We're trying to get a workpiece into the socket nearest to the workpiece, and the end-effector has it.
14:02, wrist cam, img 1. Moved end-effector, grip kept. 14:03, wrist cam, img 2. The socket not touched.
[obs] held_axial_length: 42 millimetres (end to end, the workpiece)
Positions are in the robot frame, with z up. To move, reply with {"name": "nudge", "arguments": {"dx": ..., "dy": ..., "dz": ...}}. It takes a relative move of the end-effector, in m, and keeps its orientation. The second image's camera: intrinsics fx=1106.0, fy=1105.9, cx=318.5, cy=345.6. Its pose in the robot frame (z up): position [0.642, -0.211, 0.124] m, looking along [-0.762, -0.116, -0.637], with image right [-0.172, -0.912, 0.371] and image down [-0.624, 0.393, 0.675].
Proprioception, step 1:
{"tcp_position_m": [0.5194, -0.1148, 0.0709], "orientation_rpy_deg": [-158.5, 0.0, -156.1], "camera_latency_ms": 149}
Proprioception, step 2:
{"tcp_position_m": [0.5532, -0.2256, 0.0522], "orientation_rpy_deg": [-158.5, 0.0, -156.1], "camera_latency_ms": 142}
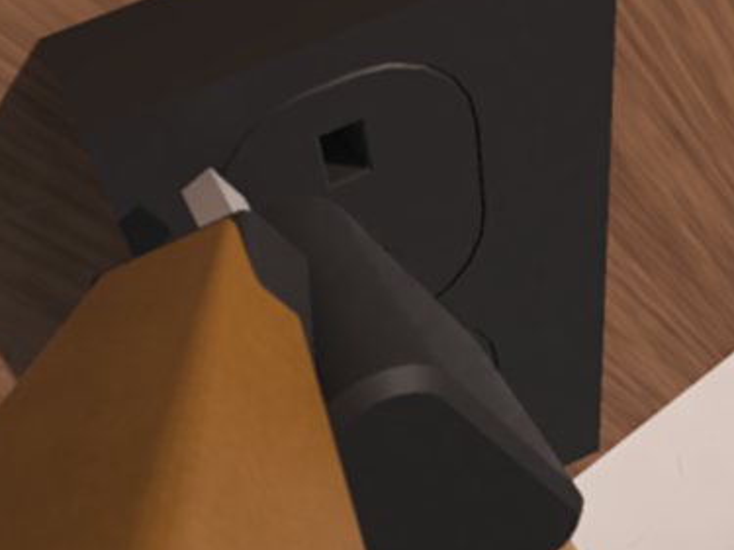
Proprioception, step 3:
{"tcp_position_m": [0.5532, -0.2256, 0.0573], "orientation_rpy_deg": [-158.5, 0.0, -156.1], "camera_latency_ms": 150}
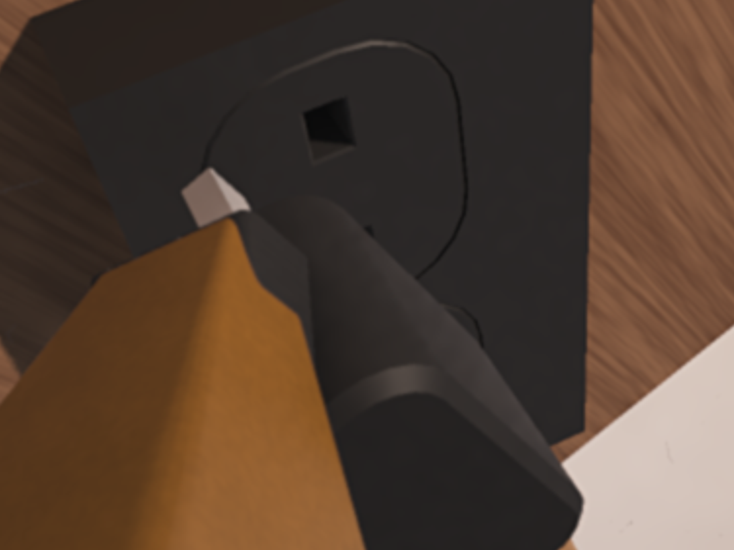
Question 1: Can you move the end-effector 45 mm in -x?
{"name": "nudge", "arguments": {"dx": -0.0450, "dy": 0.0000, "dz": 0.0000}}
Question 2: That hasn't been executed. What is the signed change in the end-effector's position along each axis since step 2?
[0.0000, 0.0000, 0.0051]
